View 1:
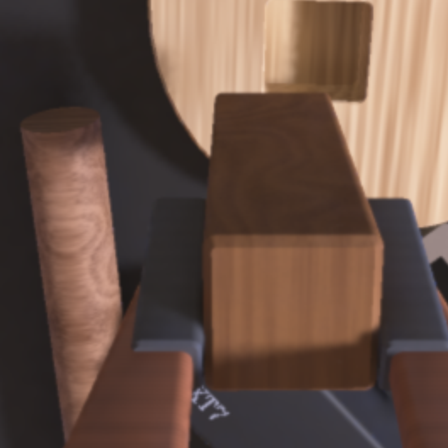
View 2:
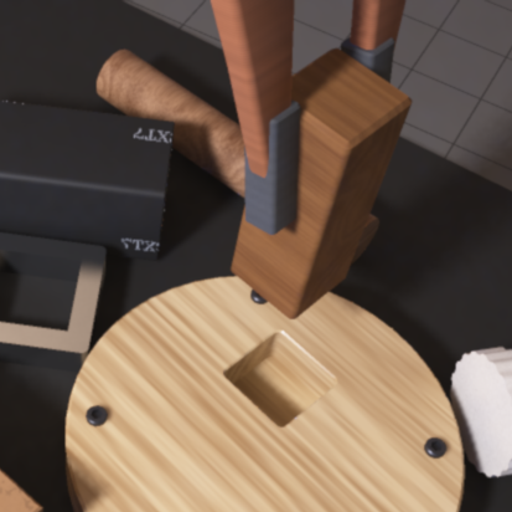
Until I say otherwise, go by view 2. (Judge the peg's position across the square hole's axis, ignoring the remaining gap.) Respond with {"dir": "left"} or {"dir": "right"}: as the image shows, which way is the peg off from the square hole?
{"dir": "left"}
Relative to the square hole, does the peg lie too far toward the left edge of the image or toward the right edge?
It lies too far toward the left edge.
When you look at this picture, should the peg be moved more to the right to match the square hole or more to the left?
right
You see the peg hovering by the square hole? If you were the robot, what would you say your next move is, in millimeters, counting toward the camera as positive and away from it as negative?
+15 mm
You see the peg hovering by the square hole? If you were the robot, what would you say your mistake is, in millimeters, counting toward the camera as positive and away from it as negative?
-15 mm
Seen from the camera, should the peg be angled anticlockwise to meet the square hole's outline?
No
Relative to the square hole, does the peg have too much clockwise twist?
No.
